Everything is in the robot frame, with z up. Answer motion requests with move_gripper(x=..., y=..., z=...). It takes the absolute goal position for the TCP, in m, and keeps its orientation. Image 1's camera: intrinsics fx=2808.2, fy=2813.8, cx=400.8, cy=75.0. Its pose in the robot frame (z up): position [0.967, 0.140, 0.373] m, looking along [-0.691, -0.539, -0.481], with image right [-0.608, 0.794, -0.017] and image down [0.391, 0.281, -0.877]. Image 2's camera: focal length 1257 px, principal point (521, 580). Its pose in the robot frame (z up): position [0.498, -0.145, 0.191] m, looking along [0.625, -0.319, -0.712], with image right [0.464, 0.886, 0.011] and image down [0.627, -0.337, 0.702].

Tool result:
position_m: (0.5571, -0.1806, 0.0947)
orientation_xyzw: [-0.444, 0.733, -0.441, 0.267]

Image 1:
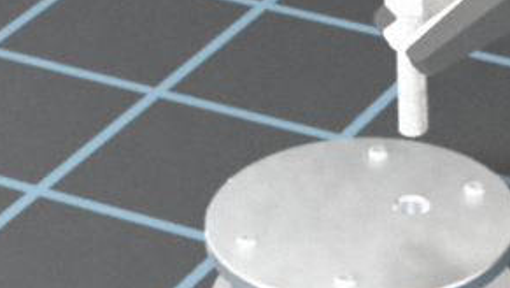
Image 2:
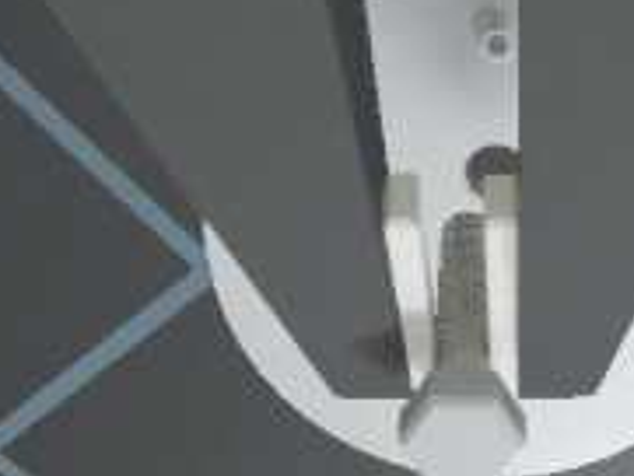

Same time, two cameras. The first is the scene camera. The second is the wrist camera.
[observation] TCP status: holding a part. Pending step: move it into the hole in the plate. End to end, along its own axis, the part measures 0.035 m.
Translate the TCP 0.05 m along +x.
move_gripper(x=0.6071, y=-0.1806, z=0.0947)

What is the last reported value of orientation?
[-0.444, 0.733, -0.441, 0.267]

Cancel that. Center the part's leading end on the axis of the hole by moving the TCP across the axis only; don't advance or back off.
move_gripper(x=0.5601, y=-0.1793, z=0.0947)
